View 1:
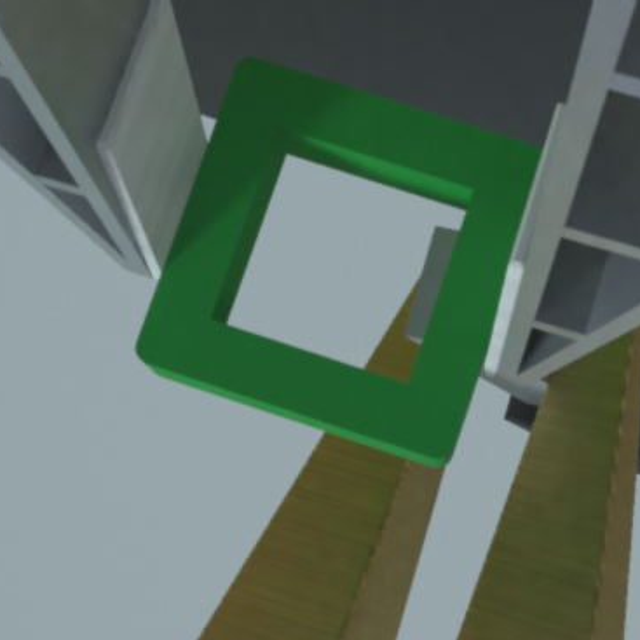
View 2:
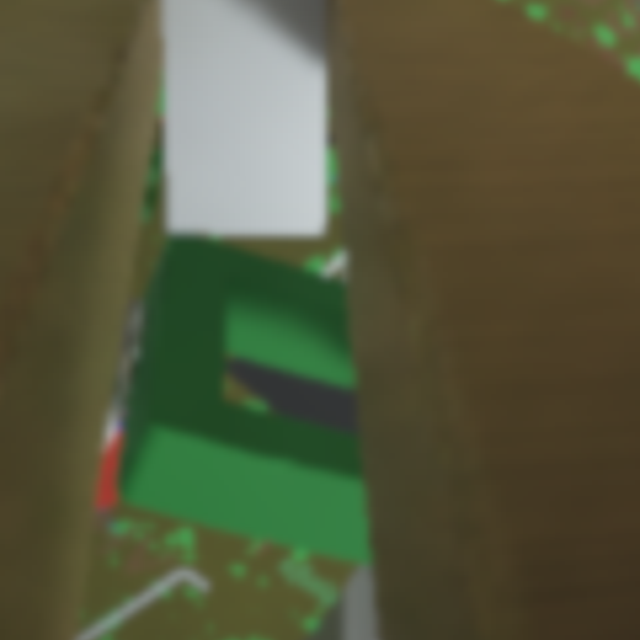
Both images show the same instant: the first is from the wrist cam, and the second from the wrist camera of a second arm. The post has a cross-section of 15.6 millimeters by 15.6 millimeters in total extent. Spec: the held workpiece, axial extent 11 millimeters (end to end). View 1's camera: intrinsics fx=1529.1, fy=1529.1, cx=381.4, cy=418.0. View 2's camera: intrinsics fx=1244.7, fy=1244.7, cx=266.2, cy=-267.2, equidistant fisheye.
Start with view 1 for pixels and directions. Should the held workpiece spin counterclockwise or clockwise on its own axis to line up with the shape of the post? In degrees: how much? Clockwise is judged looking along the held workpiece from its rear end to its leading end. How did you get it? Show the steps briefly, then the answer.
Across its leading end, its midline runs from (199, 226) to (497, 322)
Matched to the post, that would run from (198, 230) to (498, 318)
So it's rolled about 2° clockwise
So: counterclockwise, 2°
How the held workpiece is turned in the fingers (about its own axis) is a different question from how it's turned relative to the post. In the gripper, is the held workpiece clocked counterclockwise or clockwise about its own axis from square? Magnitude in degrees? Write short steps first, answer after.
Across its leading end, its midline runs from (199, 226) to (497, 322)
Square in the fingers, that would run from (198, 230) to (498, 318)
So it's rolled about 2° clockwise
So: clockwise, 2°
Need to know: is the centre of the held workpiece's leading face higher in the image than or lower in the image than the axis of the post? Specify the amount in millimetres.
lower, 1.0 mm
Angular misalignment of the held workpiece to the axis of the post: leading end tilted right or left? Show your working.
Leading end at (347, 274)
10 mm back along its center line: (342, 255)
If it were straight, that would be at (312, 253)
The difference has a component of 27.5 px right
At about 7.66 px/mm, that's 27.5 / 7.66 = 3.6 mm
Its rear end leans asin(3.6 / 10) = 21° that way, so its leading end points left
So: left
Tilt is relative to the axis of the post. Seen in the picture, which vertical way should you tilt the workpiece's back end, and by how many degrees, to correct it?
Up, 2°
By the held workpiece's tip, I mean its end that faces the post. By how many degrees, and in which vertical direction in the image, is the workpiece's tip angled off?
2° up
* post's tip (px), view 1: (471, 291)
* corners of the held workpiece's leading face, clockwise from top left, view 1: (251, 83), (545, 176), (447, 472), (147, 372)
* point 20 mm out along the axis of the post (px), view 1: (415, 252)
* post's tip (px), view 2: (247, 203)
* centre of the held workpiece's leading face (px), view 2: (334, 363)
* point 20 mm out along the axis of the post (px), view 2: (247, 362)
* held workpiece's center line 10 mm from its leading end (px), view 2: (300, 429)
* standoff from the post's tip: 17.7 mm
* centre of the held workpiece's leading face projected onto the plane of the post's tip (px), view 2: (337, 218)
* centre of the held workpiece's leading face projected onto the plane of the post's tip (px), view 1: (401, 306)
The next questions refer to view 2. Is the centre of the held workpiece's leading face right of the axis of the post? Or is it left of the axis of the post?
right
